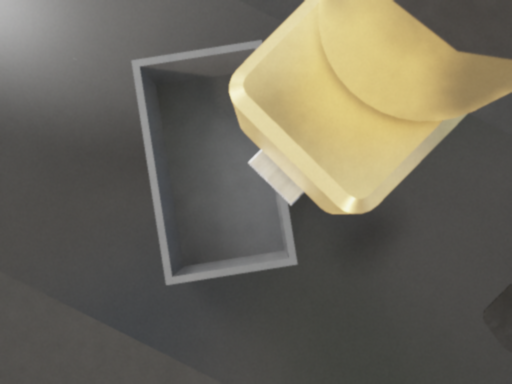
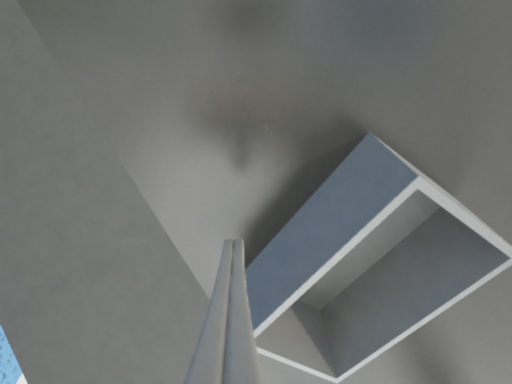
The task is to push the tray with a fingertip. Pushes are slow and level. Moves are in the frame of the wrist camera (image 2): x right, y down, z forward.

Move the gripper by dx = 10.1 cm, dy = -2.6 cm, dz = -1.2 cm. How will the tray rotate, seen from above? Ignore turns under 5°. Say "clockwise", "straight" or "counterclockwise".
clockwise

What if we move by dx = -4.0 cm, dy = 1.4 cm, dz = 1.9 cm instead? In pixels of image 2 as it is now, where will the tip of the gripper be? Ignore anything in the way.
(160, 264)

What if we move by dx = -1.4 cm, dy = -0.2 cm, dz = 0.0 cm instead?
(204, 242)

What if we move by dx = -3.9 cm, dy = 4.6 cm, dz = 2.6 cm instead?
(167, 319)

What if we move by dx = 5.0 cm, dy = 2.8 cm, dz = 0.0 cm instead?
(341, 304)

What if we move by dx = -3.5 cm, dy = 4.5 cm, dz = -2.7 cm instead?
(136, 379)

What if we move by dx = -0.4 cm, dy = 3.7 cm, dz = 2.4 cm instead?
(229, 304)
